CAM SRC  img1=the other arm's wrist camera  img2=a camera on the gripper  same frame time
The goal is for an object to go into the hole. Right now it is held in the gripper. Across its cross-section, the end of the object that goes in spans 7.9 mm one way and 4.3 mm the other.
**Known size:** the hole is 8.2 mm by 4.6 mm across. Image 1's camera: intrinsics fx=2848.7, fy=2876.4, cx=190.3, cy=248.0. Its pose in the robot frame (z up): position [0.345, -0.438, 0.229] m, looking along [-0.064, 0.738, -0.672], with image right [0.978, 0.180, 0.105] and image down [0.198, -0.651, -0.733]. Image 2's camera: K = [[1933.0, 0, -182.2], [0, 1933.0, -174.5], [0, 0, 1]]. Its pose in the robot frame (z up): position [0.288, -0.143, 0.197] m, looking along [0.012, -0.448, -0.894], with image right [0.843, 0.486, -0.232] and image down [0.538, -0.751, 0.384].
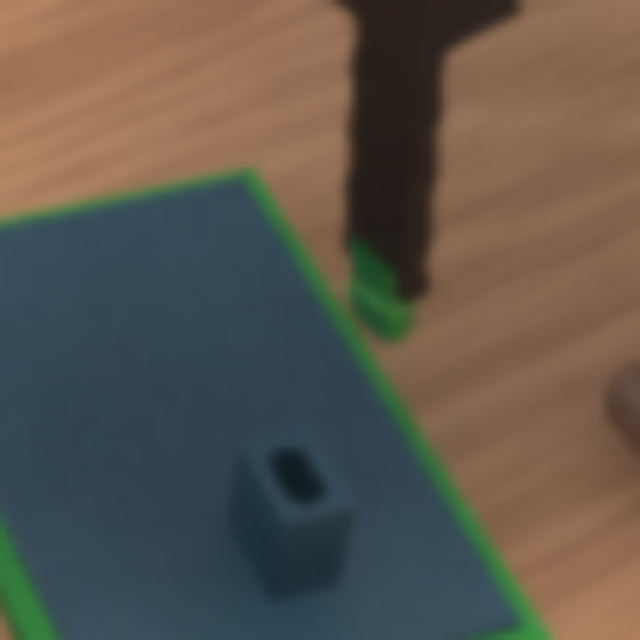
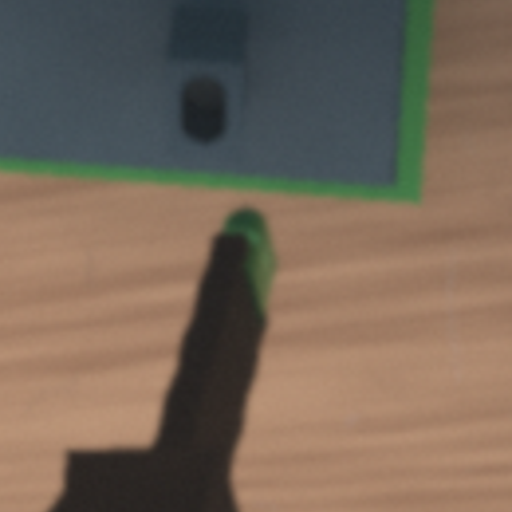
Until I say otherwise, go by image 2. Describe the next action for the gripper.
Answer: Tilt the object's tail end 7° right, pivoting on its tip. Roll it 14° clockwise, as seen from its tail end. Shift the object 6 mm left and 1 mm closer to the camera. Then push it straight in.
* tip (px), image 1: (381, 322)
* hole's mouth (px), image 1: (297, 474)
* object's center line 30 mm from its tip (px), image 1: (396, 90)
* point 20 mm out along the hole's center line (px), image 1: (324, 332)
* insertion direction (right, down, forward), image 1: [-0.10, 0.73, 0.67]
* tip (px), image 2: (252, 235)
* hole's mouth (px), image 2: (203, 110)
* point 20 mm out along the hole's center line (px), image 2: (192, 218)
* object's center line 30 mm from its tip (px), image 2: (197, 441)
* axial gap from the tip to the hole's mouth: 21 mm
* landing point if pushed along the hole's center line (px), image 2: (258, 122)
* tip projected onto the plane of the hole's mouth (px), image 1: (351, 467)
